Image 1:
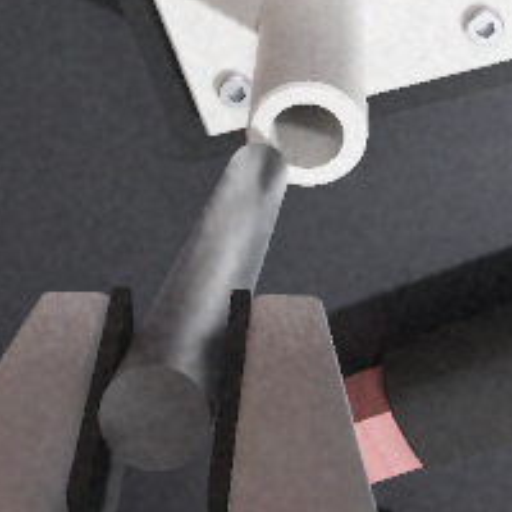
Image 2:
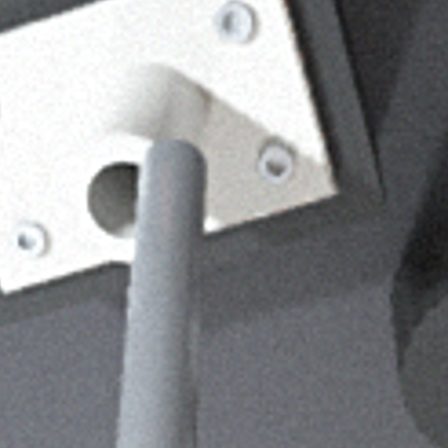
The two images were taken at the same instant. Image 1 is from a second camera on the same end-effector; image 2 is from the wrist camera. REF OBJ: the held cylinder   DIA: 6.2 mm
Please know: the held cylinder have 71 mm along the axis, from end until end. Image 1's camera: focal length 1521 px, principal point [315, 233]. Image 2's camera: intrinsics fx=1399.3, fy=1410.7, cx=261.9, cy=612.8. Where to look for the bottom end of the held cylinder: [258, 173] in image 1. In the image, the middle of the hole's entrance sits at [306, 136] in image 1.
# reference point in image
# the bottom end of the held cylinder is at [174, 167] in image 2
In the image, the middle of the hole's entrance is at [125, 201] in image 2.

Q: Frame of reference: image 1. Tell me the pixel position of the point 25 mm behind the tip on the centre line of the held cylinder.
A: [234, 229]
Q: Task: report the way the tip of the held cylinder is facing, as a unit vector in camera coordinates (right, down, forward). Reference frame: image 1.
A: [0.04, -0.23, 0.97]
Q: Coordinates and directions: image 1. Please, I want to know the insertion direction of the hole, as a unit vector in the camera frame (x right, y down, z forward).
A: [0.03, -0.56, 0.82]
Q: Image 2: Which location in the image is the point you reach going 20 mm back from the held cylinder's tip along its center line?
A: [164, 323]
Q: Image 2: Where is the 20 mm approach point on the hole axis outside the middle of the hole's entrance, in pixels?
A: [99, 280]
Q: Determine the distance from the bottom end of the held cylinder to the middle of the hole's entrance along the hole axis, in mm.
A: 1.3
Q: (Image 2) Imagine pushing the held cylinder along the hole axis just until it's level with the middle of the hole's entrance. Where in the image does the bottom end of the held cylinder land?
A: [175, 163]
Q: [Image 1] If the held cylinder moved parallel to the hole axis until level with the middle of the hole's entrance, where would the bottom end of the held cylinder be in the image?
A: [259, 166]
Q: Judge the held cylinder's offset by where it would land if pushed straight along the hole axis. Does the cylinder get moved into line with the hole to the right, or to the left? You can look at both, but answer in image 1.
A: right
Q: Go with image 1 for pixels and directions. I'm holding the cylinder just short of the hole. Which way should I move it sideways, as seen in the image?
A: Right.
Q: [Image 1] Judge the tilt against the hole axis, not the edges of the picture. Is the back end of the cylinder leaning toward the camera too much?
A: Yes
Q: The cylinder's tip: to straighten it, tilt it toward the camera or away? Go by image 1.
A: Toward, by 21°.
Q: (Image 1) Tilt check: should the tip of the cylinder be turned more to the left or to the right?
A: left
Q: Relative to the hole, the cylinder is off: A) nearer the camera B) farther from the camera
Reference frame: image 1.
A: B
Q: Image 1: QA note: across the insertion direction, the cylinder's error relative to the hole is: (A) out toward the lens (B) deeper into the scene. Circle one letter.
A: B
